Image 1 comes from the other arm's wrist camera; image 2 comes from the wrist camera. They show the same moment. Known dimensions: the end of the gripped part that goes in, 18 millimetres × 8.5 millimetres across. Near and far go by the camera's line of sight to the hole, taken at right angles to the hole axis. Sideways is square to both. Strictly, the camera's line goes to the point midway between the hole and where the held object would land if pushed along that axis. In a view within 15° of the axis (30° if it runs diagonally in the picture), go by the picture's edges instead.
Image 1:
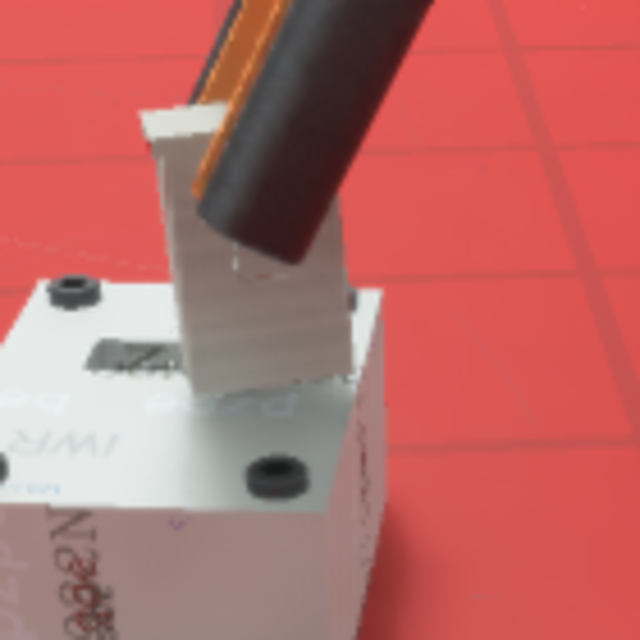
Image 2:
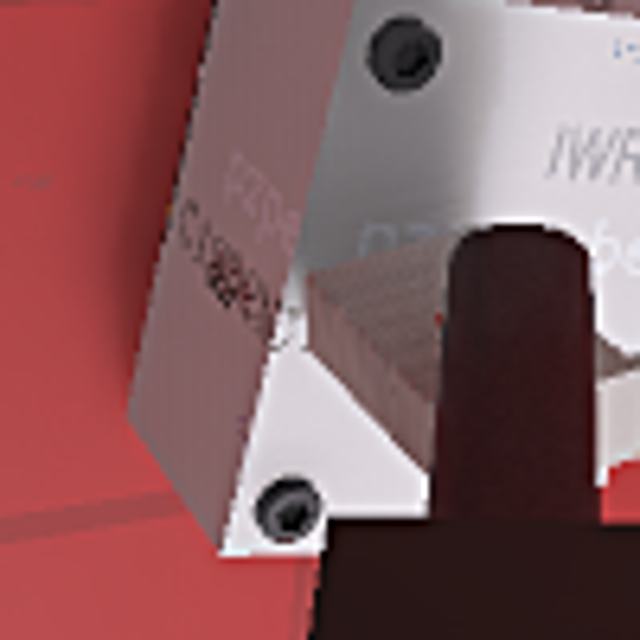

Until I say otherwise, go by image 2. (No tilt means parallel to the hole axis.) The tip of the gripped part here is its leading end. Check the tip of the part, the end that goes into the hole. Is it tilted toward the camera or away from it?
Toward the camera
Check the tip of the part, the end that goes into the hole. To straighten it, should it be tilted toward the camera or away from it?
Away from it
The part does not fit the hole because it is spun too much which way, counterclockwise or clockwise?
counterclockwise
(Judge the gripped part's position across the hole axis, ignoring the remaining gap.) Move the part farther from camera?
Yes
